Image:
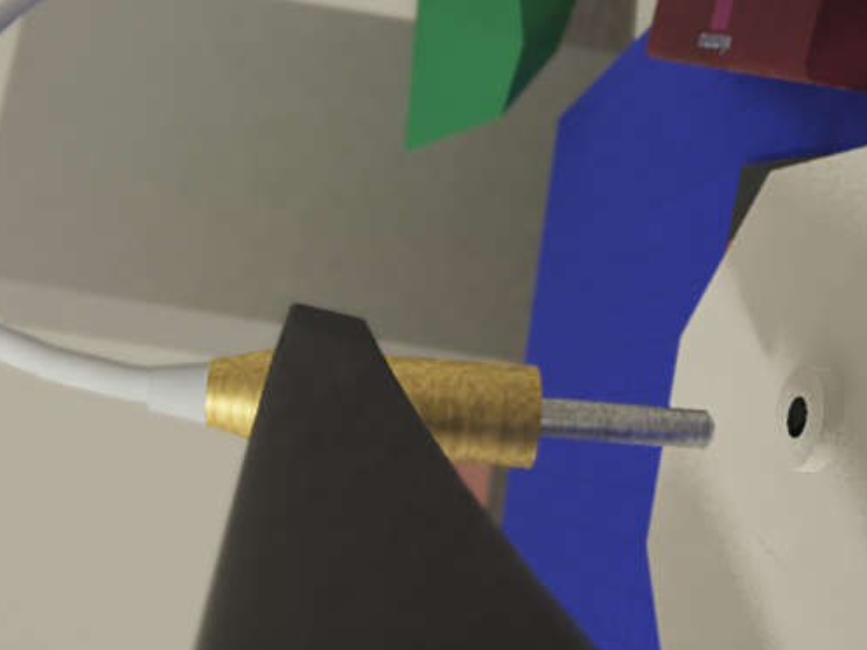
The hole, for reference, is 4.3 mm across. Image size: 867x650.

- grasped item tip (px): (710,430)
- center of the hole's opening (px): (797,417)
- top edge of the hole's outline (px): (800,396)
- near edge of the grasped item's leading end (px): (714,431)
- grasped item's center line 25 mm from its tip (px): (462,411)
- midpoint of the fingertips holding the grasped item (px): (306,390)
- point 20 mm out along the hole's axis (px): (602,386)
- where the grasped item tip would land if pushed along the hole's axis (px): (790,442)

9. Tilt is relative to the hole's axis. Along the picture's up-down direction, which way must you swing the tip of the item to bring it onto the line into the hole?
Downward

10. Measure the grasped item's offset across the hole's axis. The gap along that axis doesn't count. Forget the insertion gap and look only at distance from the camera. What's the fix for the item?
Move it toward the camera.

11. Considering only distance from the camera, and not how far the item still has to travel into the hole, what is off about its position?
It is too far from the camera

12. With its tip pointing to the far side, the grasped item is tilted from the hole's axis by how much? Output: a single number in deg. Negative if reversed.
-3

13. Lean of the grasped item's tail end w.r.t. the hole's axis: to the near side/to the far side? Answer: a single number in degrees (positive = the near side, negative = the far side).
-3
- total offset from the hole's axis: 2.8 mm
